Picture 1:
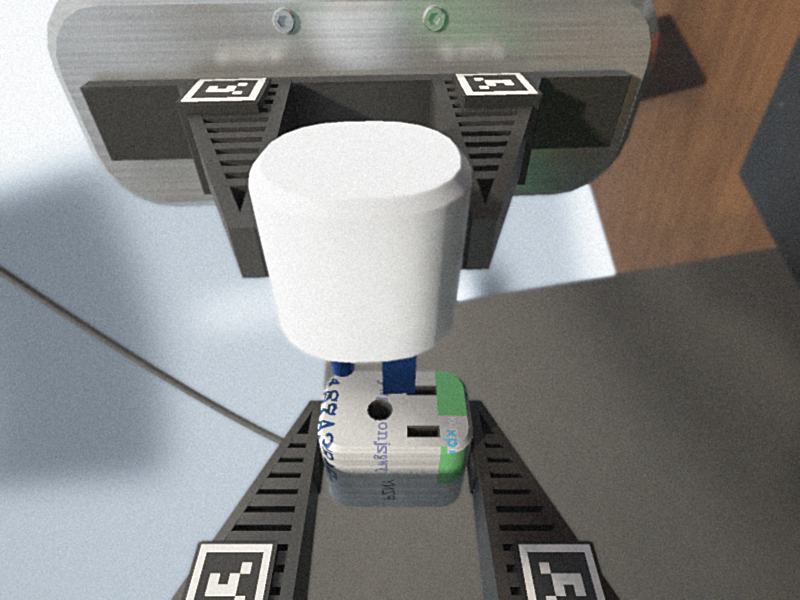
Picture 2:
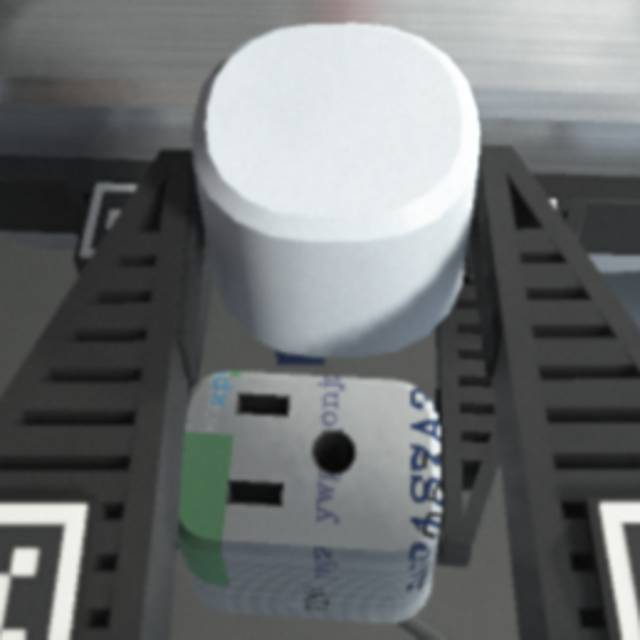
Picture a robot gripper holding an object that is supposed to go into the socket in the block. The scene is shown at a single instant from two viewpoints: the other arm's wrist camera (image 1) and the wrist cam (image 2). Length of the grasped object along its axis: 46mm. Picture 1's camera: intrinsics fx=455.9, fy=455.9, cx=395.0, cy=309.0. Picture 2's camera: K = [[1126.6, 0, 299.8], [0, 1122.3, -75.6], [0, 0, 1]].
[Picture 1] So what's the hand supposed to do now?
Twist the object 4° clockwise, as seen from its back end. Shift the object 6.9 mm right and 8.0 mm away from the camera. Then guide it straight in.
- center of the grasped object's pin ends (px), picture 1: (372, 368)
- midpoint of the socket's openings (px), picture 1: (402, 409)
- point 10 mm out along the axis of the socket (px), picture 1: (403, 385)
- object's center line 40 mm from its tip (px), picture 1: (362, 191)
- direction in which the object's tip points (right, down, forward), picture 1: [0.00, 0.74, 0.67]
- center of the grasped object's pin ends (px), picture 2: (339, 315)
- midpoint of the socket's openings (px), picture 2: (293, 449)
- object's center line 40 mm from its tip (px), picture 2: (335, 144)
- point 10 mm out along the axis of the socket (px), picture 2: (290, 421)
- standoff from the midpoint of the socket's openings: 25.9 mm
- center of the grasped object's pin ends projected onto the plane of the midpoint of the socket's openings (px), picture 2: (341, 396)
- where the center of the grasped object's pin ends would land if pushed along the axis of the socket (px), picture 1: (375, 437)
